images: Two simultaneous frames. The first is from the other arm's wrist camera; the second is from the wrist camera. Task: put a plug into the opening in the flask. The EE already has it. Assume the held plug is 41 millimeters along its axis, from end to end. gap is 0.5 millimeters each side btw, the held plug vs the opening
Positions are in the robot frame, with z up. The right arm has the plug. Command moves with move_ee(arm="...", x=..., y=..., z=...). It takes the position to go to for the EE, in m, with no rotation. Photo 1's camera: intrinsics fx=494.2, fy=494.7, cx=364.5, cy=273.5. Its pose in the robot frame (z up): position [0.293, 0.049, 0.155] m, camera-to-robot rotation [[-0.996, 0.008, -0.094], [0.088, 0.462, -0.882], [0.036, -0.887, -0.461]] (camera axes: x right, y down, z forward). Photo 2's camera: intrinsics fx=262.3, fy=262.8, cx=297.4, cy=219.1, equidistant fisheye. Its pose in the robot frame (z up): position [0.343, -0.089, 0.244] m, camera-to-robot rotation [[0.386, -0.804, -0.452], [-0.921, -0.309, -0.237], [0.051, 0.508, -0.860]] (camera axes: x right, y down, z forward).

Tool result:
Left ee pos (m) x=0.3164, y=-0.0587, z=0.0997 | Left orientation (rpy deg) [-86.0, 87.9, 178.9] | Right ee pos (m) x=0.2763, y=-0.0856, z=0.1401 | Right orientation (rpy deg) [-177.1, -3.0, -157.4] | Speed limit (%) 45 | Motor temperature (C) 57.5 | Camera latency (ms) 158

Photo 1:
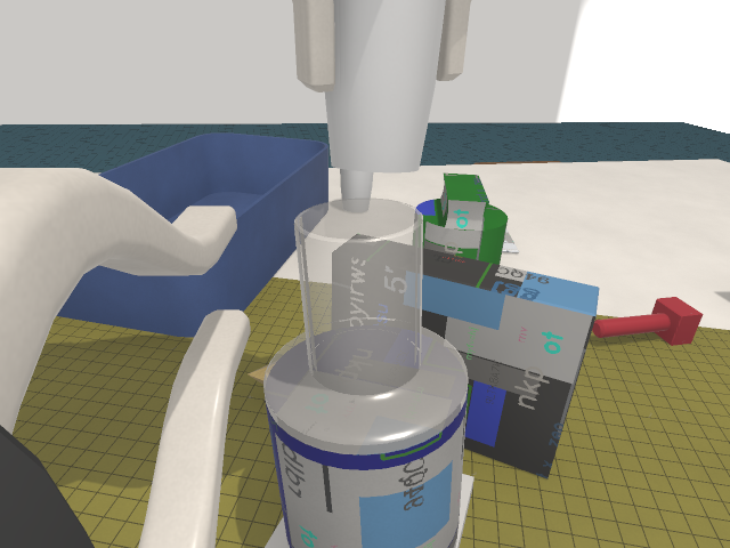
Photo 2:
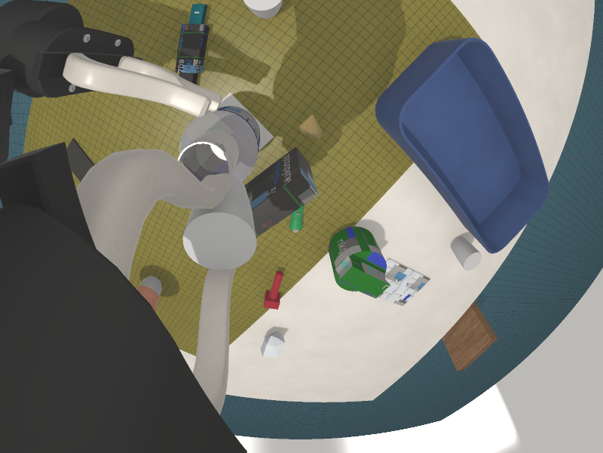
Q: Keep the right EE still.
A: move_ee(arm="right", x=0.2763, y=-0.0856, z=0.1401)
